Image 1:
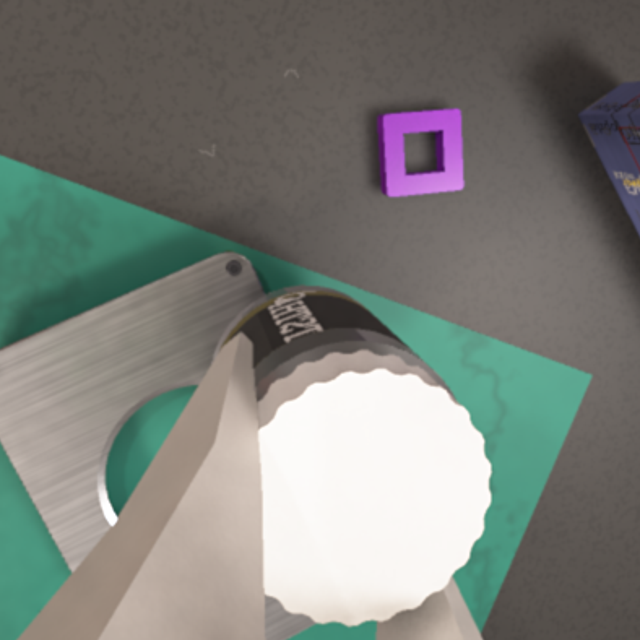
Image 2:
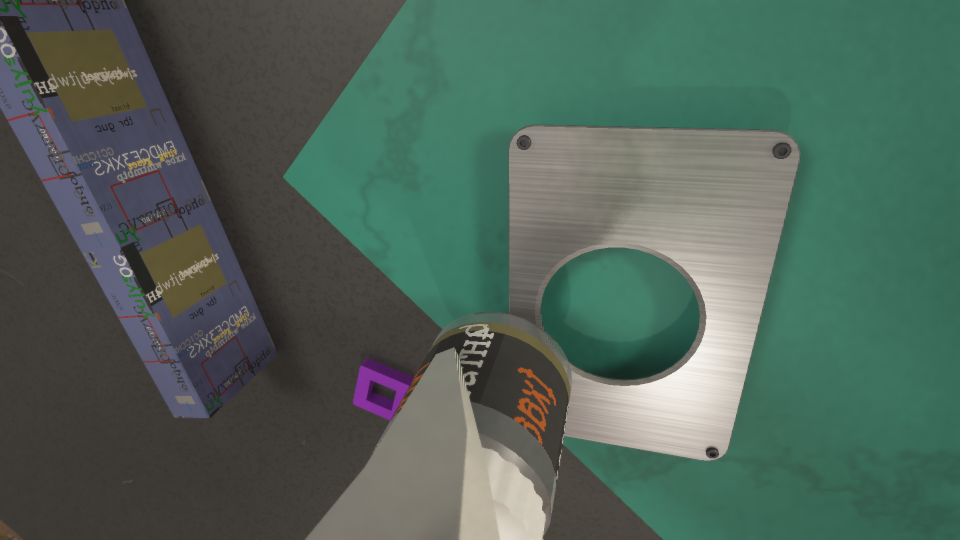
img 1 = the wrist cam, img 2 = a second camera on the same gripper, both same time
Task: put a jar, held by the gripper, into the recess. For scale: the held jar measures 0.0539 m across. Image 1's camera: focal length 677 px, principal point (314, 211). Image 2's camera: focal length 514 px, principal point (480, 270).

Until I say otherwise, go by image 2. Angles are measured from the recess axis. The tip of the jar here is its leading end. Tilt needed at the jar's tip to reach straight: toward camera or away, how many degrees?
Away, 2.1°
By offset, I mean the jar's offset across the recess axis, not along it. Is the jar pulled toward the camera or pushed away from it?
pushed
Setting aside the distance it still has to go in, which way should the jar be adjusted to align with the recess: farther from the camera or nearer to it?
Nearer
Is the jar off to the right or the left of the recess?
It's off to the left.
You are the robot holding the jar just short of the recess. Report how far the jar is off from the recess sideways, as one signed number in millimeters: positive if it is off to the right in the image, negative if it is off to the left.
-36.4 mm
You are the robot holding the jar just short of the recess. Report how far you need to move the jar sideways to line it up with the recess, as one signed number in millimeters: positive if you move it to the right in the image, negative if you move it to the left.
+36.4 mm
